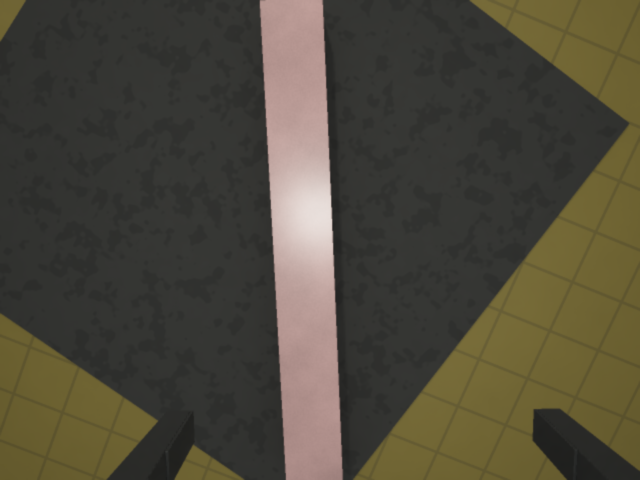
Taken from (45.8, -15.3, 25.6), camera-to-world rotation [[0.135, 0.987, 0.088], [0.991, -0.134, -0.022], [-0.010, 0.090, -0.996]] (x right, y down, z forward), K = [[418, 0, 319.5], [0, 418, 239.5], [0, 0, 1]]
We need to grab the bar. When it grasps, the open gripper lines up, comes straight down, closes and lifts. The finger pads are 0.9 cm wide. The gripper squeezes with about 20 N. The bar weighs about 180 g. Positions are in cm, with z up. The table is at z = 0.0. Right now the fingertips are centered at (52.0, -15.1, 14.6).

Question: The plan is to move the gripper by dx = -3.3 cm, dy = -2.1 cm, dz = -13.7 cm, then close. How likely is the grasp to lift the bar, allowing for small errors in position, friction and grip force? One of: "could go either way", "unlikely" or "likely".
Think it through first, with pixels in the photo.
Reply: Open fingertips: (222, 256) and (378, 254)
Their height above the table: 0.8 cm
Way in: clear.
The fingers overlap it by 1.3 cm from their tips.
Width at the pads: 3.3 cm
Once gripped, the pads press on it head-on.
Weight: about 180 g
Center of mass: (304, 252), 0.2 cm horizontally from the middle of where it's gripped
The pads can hold that.
Answer: likely
